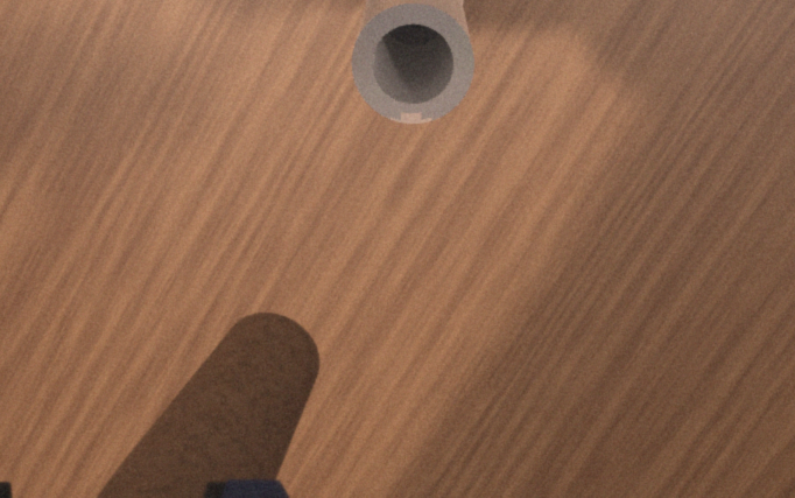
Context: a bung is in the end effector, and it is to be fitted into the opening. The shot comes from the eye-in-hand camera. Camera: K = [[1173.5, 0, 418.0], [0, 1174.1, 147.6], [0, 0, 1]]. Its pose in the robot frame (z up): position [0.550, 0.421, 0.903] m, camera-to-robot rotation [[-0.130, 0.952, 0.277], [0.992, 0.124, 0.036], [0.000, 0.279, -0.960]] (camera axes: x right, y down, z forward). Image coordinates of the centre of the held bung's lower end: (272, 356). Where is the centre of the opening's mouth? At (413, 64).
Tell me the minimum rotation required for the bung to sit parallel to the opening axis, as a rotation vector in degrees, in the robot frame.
[-10, -6, 0]
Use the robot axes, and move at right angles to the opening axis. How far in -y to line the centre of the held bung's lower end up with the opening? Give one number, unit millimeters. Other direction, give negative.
-11.2
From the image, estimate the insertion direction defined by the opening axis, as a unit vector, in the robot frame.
[0.00, 0.00, -1.00]
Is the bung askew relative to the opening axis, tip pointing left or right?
Right
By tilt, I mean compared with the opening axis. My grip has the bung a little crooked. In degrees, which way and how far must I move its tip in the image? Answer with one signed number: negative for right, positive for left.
11°
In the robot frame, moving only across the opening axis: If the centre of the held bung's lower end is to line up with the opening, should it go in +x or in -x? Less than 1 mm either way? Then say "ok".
-x
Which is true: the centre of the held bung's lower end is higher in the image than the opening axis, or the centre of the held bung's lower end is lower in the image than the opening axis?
Lower
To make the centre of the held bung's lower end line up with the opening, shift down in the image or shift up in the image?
Up
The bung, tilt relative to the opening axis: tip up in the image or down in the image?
Up
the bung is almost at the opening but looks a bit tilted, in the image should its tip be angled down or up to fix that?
its tip should be angled down.
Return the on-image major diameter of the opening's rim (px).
81 px
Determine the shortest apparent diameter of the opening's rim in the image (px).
79 px
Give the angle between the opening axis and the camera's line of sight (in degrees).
12 degrees
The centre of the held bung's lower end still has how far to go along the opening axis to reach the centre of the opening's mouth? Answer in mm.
Unclear from nearly end-on: about 55 to 74 mm. A look from the side would help.
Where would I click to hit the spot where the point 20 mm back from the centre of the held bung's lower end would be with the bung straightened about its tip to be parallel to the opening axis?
(241, 470)
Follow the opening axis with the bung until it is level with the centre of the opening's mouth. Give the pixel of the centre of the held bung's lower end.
(325, 154)
